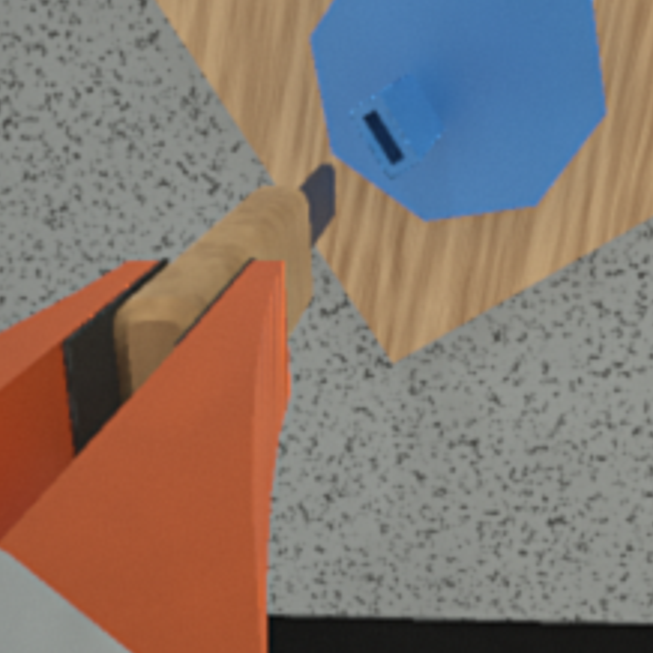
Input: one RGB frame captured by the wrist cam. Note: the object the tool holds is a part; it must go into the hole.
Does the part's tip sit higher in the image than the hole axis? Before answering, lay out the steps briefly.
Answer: Tip at [333, 183], hole at [383, 137]
Gap along the axis ≈ 7.2 mm
Pushed straight in, it lands at [339, 177]
Its miss has a component of 40.4 px toward the bottom of the picture
Scale that way ≈ 4.51 px/mm
Offset = 40.4 / 4.51 = 9.0 mm
Answer: no
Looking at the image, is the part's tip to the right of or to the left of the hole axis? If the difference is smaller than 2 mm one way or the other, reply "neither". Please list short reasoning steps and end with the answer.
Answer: Tip at [333, 183], hole at [383, 137]
Gap along the axis ≈ 7.2 mm
Pushed straight in, it lands at [339, 177]
Its miss has a component of 46.1 px left
Scale that way ≈ 4.46 px/mm
Offset = 46.1 / 4.46 = 10.3 mm
Answer: left
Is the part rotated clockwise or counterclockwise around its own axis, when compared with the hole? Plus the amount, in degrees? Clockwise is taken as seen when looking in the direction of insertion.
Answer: clockwise, 31°
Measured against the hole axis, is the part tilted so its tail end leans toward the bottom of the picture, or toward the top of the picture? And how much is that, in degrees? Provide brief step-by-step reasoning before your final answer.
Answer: Tip at [333, 183]
50 mm back along its center line: [296, 229]
If it were straight, that would be at [279, 233]
The difference has a component of 4.1 px toward the top of the picture
At about 5.53 px/mm, that's 4.1 / 5.53 = 0.7 mm
Its tail end leans asin(0.7 / 50) = 1° that way, so its tip points toward the bottom of the picture
Answer: up, 1°
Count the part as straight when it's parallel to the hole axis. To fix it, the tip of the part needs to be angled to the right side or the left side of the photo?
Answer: It needs to be angled to the right side.
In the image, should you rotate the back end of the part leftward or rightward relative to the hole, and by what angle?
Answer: Leftward, 4°
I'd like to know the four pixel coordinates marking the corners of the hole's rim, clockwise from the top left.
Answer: [361, 117], [375, 108], [406, 158], [392, 166]
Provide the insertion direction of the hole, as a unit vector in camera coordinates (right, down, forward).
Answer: [0.06, -0.31, 0.95]
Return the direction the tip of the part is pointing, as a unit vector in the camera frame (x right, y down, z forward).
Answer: [0.00, -0.29, 0.96]
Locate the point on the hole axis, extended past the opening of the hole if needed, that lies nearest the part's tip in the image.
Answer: [378, 142]
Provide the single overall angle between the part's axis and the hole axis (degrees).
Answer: 4°
